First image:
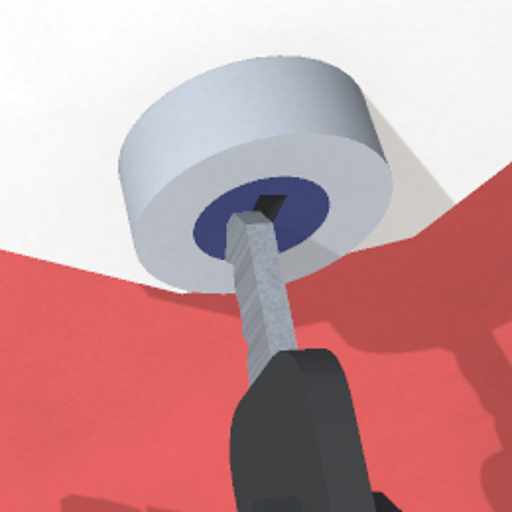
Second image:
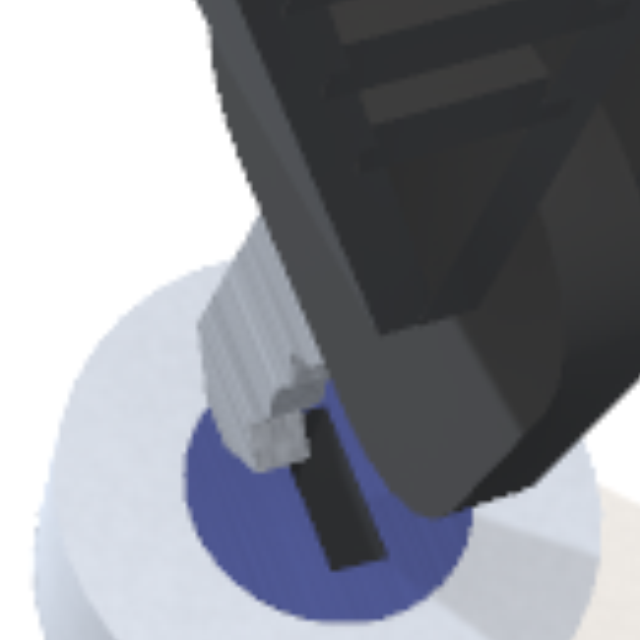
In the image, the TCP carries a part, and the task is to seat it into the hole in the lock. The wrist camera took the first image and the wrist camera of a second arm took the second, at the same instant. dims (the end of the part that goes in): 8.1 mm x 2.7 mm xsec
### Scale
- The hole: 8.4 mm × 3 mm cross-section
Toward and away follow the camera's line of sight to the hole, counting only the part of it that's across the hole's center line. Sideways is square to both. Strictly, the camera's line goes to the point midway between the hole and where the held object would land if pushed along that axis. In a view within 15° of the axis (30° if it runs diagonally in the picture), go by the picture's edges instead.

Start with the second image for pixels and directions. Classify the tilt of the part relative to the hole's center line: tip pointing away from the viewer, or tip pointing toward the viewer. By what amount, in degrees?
7° away

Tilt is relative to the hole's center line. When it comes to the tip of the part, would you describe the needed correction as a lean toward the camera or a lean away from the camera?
Toward

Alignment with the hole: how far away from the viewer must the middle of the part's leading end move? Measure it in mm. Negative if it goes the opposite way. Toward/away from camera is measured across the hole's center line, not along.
-1

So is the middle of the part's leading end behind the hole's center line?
Yes

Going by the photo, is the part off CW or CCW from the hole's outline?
It's off 3° CCW.

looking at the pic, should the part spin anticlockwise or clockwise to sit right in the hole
clockwise

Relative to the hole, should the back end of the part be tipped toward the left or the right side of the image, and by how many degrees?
Toward the left side, 6 degrees

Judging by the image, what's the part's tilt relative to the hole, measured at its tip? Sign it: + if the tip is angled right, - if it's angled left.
-6°

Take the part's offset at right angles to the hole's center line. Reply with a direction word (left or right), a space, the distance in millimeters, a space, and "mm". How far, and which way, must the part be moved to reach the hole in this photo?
right 5 mm

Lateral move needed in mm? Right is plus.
5 mm
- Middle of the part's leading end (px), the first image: (243, 218)
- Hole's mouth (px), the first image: (260, 220)
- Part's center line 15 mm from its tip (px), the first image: (268, 350)
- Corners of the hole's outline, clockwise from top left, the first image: (259, 195), (287, 194), (261, 244), (235, 245)
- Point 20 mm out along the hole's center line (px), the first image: (305, 379)
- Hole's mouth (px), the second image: (328, 487)
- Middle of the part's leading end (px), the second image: (241, 414)
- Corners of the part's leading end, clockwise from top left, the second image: (206, 399), (256, 383), (275, 429), (225, 445)
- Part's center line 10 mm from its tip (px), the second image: (288, 341)
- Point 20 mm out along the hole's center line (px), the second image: (415, 279)
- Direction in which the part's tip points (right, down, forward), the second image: [-0.12, 0.42, 0.90]
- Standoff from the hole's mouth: 3 mm
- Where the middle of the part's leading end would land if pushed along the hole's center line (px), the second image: (232, 438)
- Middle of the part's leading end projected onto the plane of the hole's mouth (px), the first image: (237, 198)
